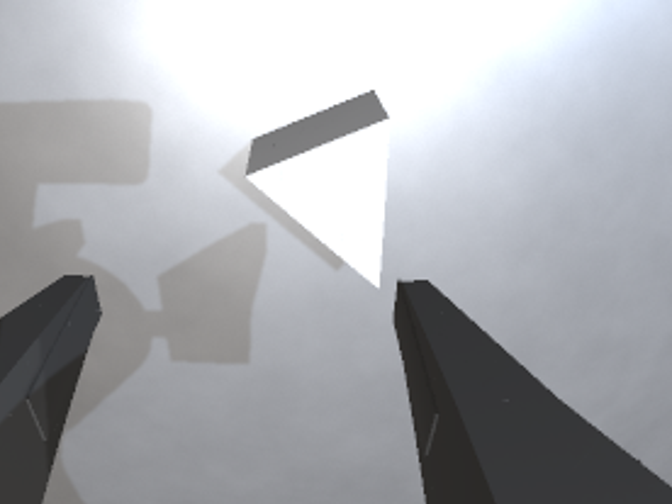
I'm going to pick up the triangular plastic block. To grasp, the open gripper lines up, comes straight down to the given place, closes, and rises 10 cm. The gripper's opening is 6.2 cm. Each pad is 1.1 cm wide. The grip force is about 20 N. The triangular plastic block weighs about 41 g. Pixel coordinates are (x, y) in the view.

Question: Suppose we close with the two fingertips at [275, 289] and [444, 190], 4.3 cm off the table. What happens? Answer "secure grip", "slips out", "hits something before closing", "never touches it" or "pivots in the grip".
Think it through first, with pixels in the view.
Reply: Way in: clear.
Between the pads: nothing. They close 0.9 cm short of it.
Answer: never touches it
